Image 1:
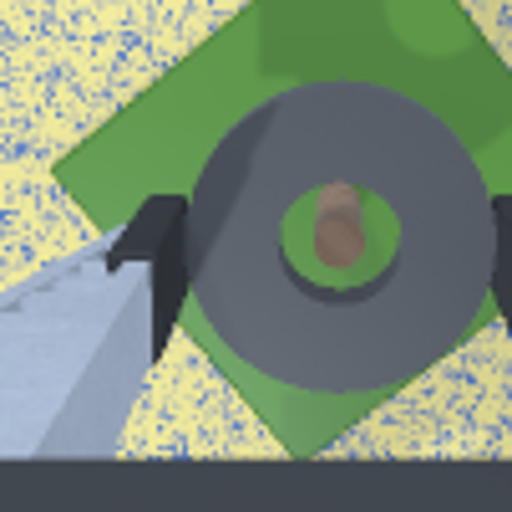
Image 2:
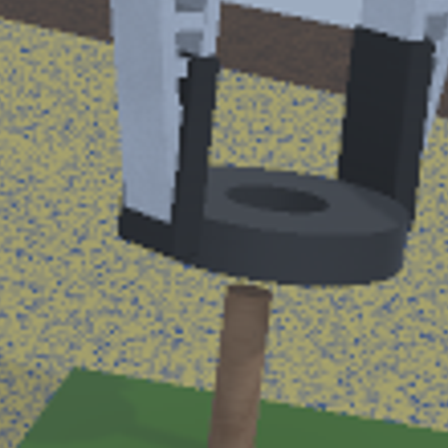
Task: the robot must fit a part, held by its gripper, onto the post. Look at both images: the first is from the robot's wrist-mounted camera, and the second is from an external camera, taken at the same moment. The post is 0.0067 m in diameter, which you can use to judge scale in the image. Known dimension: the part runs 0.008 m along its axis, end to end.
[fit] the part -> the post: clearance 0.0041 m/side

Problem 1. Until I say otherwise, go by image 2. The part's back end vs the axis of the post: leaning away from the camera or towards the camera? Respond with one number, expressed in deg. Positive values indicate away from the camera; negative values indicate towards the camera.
0
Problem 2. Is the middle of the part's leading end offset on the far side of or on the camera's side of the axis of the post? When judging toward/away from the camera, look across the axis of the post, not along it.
camera's side
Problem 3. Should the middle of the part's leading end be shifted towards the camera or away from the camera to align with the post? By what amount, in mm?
away, 2.5 mm
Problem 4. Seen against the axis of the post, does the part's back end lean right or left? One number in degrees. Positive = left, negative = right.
0
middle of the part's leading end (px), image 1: (340, 230)
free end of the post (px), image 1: (339, 243)
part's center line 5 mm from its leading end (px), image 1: (340, 239)
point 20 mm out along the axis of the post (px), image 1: (339, 285)
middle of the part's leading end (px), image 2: (271, 249)
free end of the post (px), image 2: (249, 290)
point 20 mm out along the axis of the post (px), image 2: (265, 156)
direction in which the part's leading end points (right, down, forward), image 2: [-0.08, 0.98, 0.17]
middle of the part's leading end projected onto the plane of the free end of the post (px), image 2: (265, 297)
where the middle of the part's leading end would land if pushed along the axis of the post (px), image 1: (339, 218)
